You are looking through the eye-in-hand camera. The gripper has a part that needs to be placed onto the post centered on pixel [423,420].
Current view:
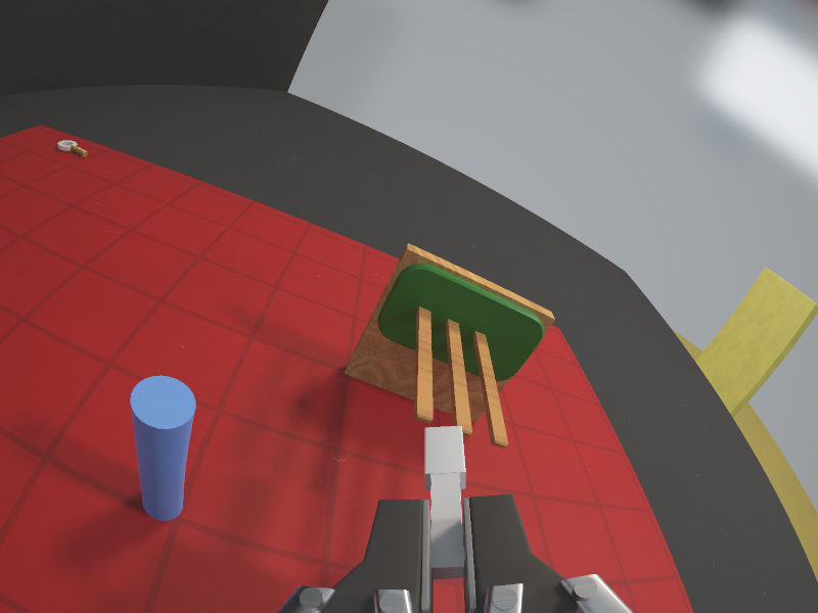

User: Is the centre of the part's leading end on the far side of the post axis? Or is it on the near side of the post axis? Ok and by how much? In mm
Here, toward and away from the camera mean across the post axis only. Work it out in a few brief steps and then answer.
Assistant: Leading end at (443, 435), post at (423, 420)
Gap along the axis ≈ 2.5 mm
Pushed straight on, it lands at (443, 428)
Its miss has a component of 9.3 px to the far side
Scale that way ≈ 2.32 px/mm
Offset = 9.3 / 2.32 = 4.0 mm
Answer: 4.0 mm to the far side
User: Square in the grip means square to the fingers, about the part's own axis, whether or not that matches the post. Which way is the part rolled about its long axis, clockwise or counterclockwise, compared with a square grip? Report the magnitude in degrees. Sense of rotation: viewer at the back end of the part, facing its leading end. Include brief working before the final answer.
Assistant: Across its leading end, its midline runs from (425, 435) to (461, 434)
Square in the fingers, that would run from (425, 435) to (461, 434)
So it's rolled about 0°
Answer: 0°
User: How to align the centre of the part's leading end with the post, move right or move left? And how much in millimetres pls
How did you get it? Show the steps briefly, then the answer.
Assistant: Leading end at (443, 435), post at (423, 420)
Gap along the axis ≈ 2.5 mm
Pushed straight on, it lands at (443, 428)
Its miss has a component of 19.8 px right
Scale that way ≈ 3.37 px/mm
Offset = 19.8 / 3.37 = 5.9 mm
Answer: 5.9 mm left
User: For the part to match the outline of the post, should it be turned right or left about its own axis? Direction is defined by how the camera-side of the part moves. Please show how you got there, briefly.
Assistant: Across its leading end, its midline runs from (425, 435) to (461, 434)
Matched to the post, that would run from (427, 429) to (459, 440)
So it's rolled about 30° left
Answer: right
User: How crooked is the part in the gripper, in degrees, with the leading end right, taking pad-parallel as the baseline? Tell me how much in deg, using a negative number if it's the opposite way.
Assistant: 0
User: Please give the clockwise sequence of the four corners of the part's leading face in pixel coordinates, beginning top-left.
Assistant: (424, 426), (461, 424), (461, 442), (425, 444)
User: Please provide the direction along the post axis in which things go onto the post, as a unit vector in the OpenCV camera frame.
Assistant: [0.03, -0.50, 0.87]
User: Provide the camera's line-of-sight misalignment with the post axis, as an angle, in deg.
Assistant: 45
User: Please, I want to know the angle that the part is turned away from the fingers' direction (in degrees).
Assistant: 0
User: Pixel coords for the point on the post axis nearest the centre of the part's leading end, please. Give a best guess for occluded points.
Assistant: (423, 426)
